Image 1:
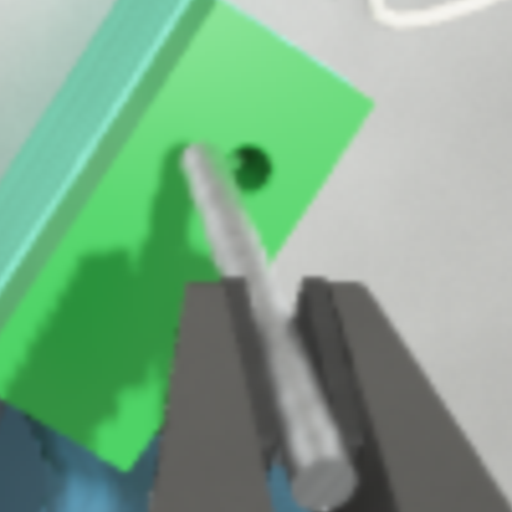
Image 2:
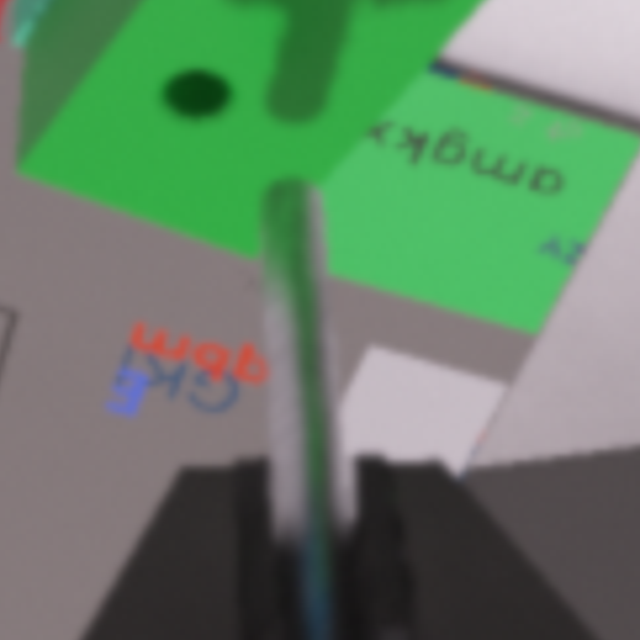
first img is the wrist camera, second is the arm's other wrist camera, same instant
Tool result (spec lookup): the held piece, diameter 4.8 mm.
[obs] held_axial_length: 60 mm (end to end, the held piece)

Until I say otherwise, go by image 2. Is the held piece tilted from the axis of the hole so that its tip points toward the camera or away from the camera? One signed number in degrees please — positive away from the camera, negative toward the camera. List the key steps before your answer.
If it were straight, the held piece would be seen about 48° from end-on
It's seen about 35° from end-on
Its tail end leans 48 - 35 = 13° toward the camera, so its tip points away from the camera
Answer: 13
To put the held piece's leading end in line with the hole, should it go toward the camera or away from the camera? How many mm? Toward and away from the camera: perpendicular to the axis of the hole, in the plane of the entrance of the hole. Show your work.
Image 2: tip at (291, 203), hole at (197, 97)
Image 1: tip at (203, 162), hole at (248, 170)
Let g be the gap along the axis, d the offset away from image 2's camera, and s the offset to the right in image 2
s ≈ 6.9 mm
In image 2 it looks 8.0 mm out along the axis: 0.71 g + 0.7 d - 0.02 s = 8.0
In image 1 it looks -4.1 mm out along the axis: 0.27 g - 0.66 d - 0.71 s = -4.1
Solving: g = 9.0 mm, d = 2.5 mm
Answer: Toward, 2.5 mm
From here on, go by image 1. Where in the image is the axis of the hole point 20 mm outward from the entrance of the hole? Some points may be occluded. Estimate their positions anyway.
(287, 207)
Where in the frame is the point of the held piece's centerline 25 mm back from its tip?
(244, 269)
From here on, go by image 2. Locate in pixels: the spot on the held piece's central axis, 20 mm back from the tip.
(302, 377)
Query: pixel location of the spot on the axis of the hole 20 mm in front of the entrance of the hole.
(199, 300)
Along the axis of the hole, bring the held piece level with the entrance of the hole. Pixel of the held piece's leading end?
(286, 118)
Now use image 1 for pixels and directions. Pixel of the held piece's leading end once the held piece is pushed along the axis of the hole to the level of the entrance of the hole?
(190, 147)
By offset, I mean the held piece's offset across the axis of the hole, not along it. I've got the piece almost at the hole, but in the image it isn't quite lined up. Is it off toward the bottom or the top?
top
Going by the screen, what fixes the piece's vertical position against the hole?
Bring it lower
